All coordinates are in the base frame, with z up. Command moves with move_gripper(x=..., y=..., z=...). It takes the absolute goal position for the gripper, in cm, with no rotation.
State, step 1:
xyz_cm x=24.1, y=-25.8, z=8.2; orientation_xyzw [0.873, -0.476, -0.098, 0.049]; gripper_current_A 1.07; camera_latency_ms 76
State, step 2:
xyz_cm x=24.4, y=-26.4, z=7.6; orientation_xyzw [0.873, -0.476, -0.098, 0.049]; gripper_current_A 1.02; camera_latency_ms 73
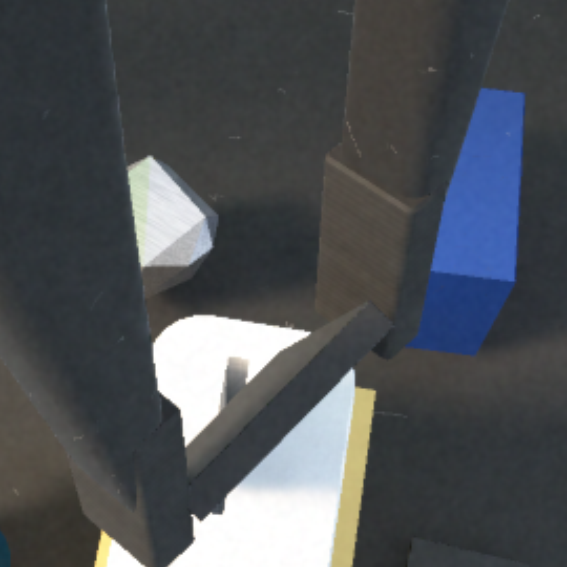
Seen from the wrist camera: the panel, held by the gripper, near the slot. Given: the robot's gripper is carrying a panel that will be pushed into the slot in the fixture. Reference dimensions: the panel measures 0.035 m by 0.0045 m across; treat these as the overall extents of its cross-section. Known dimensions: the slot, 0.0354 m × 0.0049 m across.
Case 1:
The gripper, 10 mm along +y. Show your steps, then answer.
Now at x=24.4, y=-26.4, z=7.6
Move by x=0.0, y=1.0, z=0.0
x: 24.4 + 0.0 = 24.4
y: -26.4 + 1.0 = -25.4
z: 7.6 + 0.0 = 7.6
So: move_gripper(x=24.4, y=-25.4, z=7.6)
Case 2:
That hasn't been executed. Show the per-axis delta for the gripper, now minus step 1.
x=0.3, y=-0.6, z=-0.6
